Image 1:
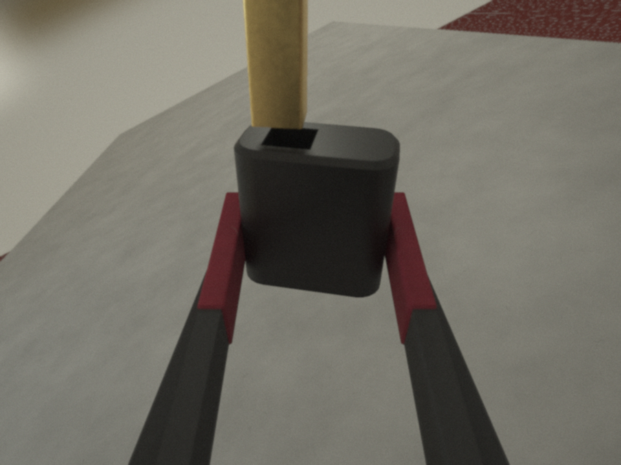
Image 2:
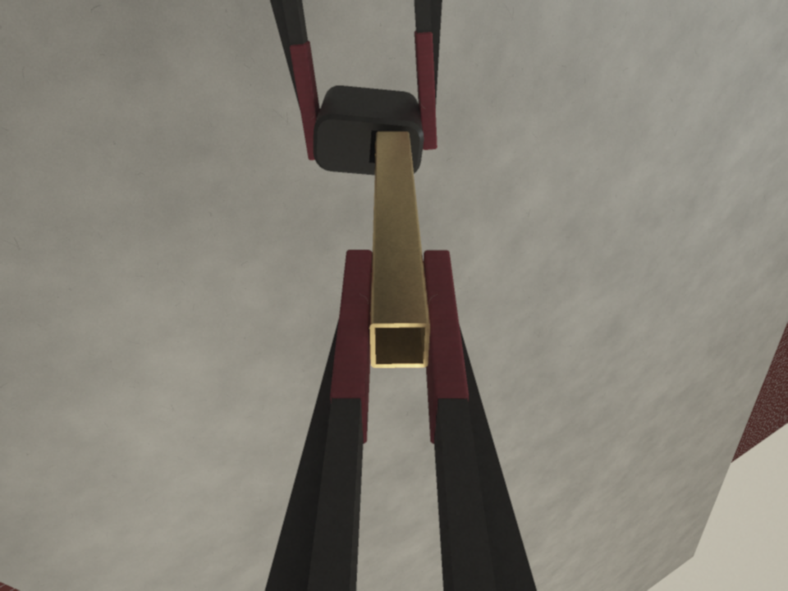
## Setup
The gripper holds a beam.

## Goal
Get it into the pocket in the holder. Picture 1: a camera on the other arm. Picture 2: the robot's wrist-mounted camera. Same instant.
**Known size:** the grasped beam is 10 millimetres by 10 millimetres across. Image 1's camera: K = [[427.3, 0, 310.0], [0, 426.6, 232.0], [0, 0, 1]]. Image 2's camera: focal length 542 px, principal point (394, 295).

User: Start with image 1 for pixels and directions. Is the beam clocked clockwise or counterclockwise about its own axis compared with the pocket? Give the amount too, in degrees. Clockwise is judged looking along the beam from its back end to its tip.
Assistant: 5.1° counterclockwise
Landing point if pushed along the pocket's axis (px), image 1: (281, 139)
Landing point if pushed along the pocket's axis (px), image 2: (392, 142)
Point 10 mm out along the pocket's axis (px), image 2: (386, 159)
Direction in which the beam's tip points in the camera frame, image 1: [-0.01, 0.82, 0.57]
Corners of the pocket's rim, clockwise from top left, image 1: (272, 125), (318, 129), (310, 149), (260, 145)
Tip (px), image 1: (280, 118)
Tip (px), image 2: (392, 147)

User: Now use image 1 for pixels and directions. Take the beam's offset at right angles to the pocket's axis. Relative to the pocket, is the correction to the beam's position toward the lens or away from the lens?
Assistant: Away from the lens

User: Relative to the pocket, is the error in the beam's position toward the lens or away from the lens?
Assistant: Toward the lens
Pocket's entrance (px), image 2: (386, 148)

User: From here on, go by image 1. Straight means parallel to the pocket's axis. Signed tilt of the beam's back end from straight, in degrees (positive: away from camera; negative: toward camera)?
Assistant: +1.9°

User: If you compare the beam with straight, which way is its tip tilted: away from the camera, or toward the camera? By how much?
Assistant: Toward the camera, 1.9 degrees

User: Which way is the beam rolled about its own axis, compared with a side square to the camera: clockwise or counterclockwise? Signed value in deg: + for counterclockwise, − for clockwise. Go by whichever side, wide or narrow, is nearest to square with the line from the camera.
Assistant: -8.9
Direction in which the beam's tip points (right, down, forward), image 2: [-0.02, -0.60, 0.80]
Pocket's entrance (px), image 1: (290, 136)

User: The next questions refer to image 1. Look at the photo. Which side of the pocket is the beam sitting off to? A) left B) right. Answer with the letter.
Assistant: A

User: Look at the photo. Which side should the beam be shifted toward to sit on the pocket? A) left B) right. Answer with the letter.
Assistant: B
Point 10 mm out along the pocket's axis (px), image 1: (289, 89)
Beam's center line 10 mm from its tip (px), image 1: (278, 66)
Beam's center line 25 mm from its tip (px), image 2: (393, 183)

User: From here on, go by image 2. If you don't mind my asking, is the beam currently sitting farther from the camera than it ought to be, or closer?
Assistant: closer

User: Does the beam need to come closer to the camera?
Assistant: No.
